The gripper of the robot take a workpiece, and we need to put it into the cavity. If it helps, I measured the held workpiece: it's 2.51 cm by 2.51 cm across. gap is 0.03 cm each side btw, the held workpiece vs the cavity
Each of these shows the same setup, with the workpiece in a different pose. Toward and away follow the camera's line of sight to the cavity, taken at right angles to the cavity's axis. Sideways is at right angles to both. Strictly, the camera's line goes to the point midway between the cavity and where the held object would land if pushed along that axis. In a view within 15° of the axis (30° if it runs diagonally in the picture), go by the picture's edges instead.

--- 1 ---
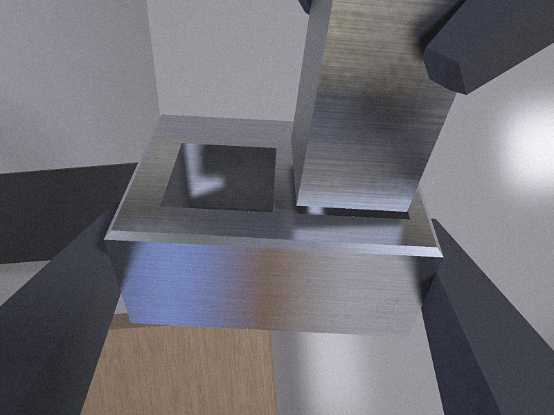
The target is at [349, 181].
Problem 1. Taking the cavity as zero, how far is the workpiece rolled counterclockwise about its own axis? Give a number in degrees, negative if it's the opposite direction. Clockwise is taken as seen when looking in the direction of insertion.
3

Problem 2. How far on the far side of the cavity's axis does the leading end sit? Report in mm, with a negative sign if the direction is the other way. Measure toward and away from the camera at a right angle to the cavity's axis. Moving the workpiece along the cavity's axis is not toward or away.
-1.3
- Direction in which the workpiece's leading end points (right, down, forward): [-0.10, 0.73, 0.68]

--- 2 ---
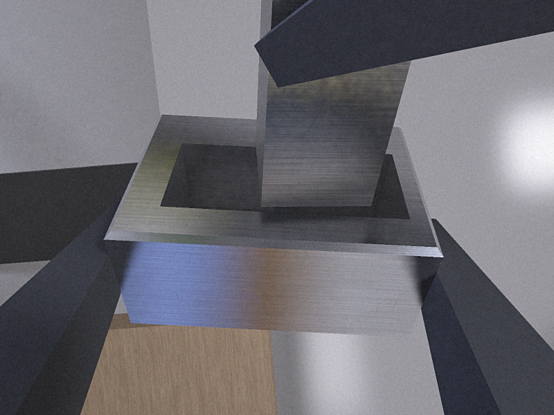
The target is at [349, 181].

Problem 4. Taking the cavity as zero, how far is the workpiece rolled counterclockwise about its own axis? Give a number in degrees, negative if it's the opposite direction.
7
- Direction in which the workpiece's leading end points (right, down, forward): [-0.06, 0.75, 0.66]

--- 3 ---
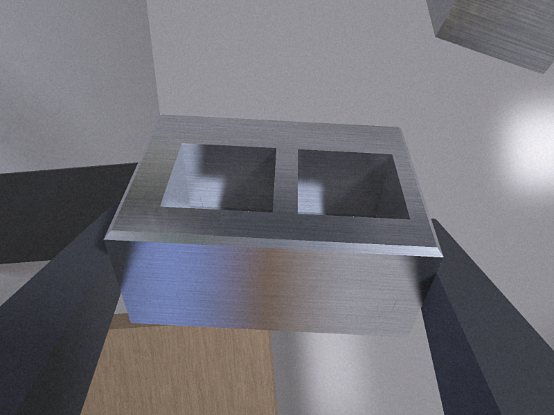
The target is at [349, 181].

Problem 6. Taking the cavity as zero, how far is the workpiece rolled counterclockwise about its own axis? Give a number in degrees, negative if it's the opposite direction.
-4

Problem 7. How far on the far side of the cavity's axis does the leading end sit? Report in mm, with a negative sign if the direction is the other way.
23.8
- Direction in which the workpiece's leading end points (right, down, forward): [-0.26, 0.62, 0.73]

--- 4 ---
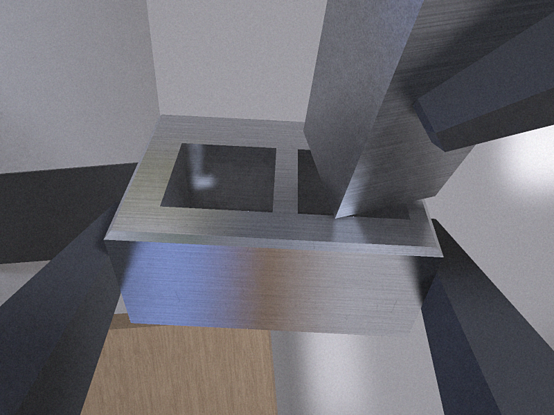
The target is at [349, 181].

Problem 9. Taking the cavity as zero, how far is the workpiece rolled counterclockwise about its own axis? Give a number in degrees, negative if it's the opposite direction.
18

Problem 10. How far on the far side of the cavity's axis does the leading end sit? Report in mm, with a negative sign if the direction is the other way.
1.7
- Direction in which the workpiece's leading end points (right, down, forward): [-0.06, 0.46, 0.89]

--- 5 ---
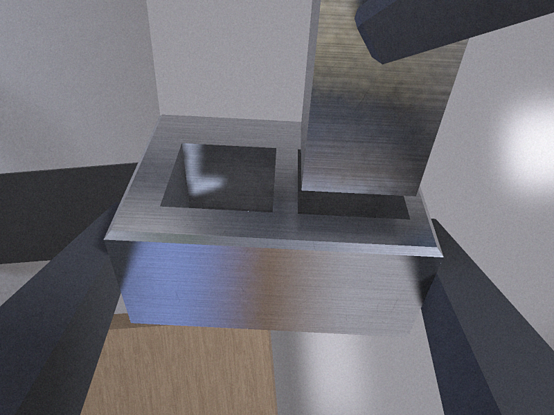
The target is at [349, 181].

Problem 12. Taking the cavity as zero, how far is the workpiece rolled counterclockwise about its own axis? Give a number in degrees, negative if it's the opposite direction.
0

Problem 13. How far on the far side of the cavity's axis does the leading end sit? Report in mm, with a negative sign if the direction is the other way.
0.0
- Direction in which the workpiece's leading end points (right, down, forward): [-0.04, 0.74, 0.67]

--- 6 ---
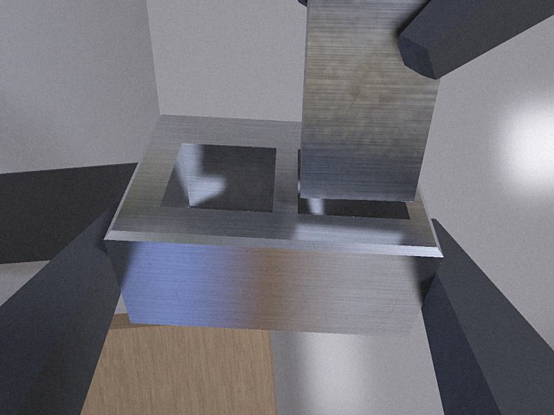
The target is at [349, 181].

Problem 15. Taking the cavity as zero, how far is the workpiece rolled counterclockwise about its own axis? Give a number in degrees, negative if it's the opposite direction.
-1

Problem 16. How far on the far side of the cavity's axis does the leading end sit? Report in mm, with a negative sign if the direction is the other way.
0.0
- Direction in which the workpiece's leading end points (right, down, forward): [-0.01, 0.84, 0.55]

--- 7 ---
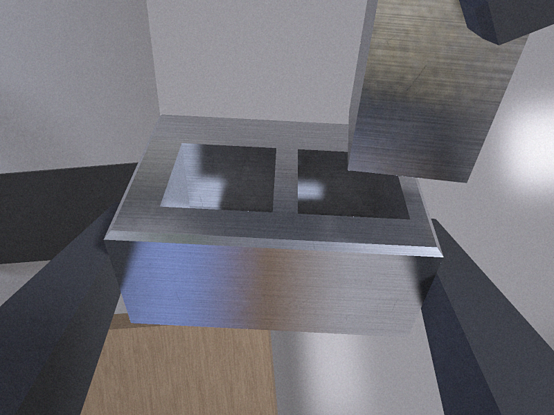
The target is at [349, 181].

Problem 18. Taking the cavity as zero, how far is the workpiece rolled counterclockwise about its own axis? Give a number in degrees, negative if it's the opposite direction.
-6

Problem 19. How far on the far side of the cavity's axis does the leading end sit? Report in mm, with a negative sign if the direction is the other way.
3.5
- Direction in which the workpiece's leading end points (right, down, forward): [-0.04, 0.74, 0.67]

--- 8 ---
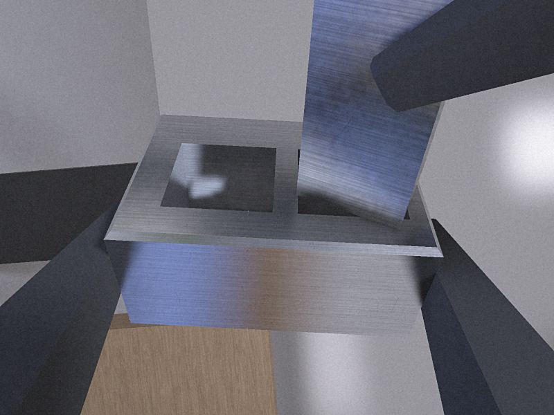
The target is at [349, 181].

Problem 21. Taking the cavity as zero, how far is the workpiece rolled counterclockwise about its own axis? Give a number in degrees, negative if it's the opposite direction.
-24
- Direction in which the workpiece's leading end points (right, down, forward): [-0.04, 0.74, 0.67]
